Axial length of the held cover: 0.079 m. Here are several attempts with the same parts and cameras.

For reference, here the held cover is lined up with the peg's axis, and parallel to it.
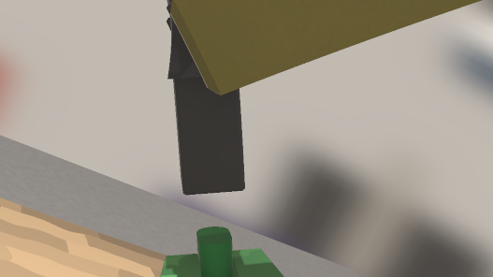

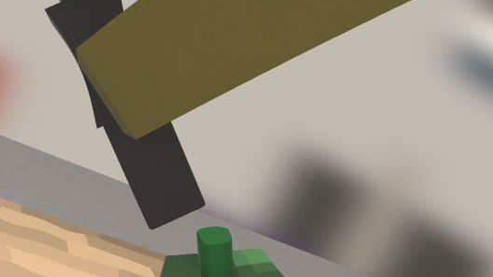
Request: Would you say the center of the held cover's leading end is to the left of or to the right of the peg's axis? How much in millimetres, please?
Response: Left, 7.4 mm
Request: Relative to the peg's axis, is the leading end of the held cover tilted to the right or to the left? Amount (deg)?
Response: Right, 18°
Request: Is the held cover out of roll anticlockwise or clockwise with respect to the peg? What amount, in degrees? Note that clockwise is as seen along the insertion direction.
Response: Anticlockwise, 9°
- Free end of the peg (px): (213, 235)
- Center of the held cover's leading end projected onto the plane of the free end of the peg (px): (174, 238)
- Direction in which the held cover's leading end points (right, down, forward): [0.39, 0.89, 0.21]
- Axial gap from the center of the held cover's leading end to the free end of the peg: 5.5 mm

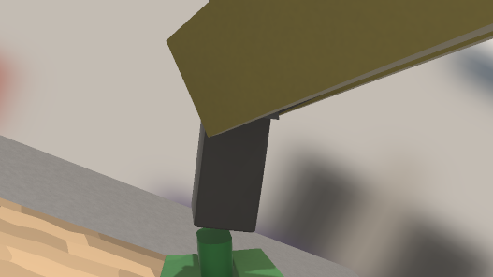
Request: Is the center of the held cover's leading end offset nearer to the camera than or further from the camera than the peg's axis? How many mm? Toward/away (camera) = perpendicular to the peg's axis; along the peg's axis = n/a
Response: Nearer, 1.4 mm
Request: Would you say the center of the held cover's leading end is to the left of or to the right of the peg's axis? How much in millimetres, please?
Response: Right, 1.5 mm
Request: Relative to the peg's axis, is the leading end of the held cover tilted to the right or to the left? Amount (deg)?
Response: Left, 10°
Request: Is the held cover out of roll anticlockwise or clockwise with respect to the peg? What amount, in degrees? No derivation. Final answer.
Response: Clockwise, 1°
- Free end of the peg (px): (213, 235)
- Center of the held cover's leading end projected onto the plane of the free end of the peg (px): (221, 236)
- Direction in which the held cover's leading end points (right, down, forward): [-0.10, 0.97, 0.22]
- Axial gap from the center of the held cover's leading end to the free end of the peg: 3.5 mm

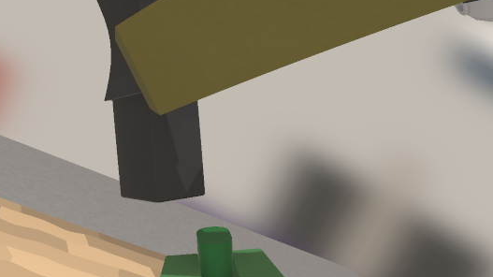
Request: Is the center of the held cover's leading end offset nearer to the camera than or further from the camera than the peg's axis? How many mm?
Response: Further, 4.5 mm
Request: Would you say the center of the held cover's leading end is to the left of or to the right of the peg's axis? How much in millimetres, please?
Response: Left, 9.2 mm
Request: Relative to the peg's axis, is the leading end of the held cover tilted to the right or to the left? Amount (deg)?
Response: 0°
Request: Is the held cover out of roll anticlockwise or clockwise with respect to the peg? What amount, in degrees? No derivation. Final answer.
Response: Anticlockwise, 31°
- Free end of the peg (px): (213, 235)
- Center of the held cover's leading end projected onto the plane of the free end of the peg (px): (164, 231)
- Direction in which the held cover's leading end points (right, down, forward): [0.09, 0.99, 0.11]
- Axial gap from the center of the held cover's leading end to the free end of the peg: 7.0 mm
